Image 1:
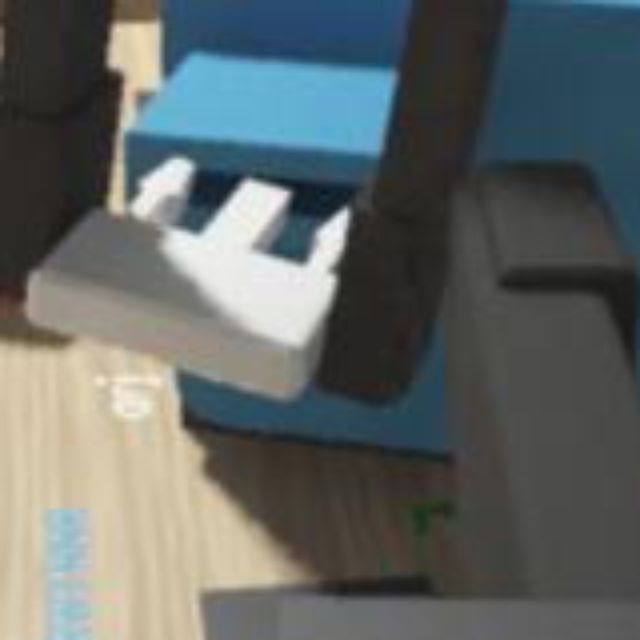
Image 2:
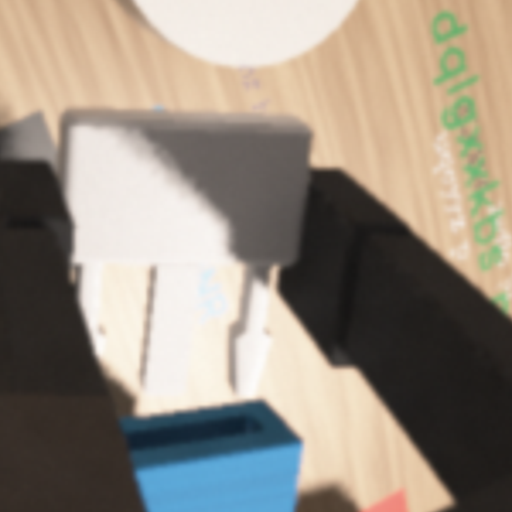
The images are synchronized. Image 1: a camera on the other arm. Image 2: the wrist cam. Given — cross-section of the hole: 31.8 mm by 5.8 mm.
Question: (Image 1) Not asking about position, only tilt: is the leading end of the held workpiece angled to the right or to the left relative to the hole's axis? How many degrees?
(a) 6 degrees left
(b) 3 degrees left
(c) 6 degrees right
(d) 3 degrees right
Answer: d

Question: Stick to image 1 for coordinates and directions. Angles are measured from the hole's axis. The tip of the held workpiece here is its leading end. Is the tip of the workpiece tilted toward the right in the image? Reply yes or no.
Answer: yes

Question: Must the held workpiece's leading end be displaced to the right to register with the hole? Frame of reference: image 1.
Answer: no

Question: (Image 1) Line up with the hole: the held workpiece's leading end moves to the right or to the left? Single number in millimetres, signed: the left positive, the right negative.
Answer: 3.6

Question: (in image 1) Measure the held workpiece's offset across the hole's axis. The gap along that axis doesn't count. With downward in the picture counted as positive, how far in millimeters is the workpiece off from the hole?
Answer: -4.3 mm

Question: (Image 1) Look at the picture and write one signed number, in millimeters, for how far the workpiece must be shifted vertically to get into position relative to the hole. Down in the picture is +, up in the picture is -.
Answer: +4.3 mm

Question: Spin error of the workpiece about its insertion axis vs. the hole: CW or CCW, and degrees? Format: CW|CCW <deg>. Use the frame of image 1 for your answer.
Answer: CW 10
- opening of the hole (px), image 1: (262, 194)
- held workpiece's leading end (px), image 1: (266, 201)
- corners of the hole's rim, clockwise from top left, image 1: (154, 165), (373, 186), (373, 224), (156, 202)
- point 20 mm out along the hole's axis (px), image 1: (223, 254)
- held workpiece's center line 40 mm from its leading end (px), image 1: (163, 334)
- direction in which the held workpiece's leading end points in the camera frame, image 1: [0.31, -0.44, 0.84]
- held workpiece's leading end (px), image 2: (160, 388)
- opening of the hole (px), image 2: (167, 436)
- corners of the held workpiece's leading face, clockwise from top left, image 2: (66, 381), (246, 380), (254, 396), (70, 396)
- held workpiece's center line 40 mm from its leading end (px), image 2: (188, 123)
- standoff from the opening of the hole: 11.0 mm
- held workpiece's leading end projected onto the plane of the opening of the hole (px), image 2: (155, 452)
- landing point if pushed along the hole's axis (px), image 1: (287, 169)

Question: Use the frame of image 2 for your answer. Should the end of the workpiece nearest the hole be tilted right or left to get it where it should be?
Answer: right

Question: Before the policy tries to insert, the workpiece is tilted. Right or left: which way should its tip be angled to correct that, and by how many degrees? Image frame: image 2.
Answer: Right, 2 degrees
